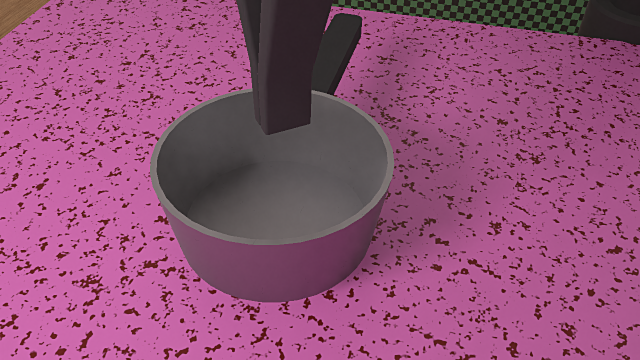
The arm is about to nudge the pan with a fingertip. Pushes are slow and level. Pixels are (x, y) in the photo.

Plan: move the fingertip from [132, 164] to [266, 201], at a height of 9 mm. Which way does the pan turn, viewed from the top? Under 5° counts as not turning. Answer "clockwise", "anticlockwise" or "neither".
neither

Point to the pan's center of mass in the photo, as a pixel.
[279, 190]
